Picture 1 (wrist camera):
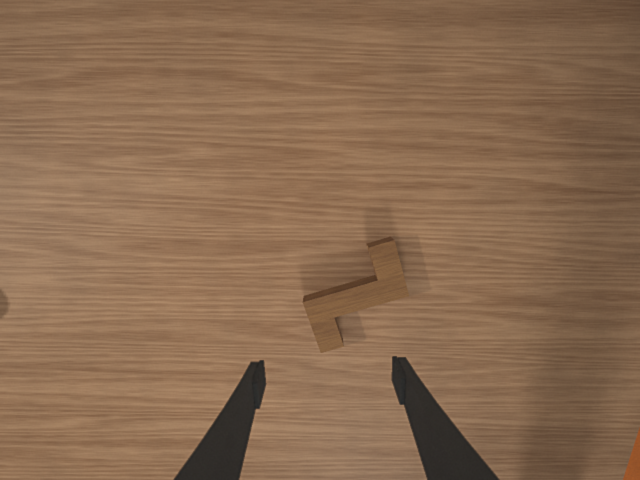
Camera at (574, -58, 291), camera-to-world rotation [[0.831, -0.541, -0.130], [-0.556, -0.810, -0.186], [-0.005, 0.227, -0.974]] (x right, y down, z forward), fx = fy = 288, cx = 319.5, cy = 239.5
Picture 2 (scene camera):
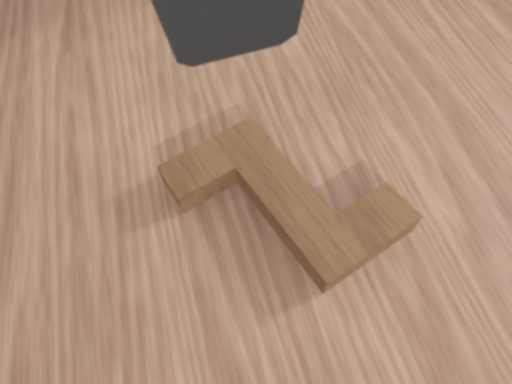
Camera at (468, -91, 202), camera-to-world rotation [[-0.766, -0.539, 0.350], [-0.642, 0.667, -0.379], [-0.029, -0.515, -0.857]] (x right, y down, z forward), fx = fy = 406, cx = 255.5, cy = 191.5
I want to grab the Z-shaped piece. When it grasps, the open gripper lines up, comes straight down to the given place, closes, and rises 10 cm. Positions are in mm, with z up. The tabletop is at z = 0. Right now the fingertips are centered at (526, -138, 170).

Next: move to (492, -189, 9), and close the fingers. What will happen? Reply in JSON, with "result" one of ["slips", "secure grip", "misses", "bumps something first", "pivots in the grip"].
{"result": "secure grip"}

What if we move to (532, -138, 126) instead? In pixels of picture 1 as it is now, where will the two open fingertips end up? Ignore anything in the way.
(287, 319) and (384, 316)

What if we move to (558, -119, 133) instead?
(304, 279) and (409, 276)

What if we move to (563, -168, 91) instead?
(349, 307) and (430, 305)

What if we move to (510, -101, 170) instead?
(192, 332) and (322, 328)

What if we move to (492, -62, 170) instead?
(107, 285) and (241, 281)

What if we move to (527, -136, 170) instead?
(266, 368) and (393, 364)

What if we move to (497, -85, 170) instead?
(148, 319) and (279, 315)
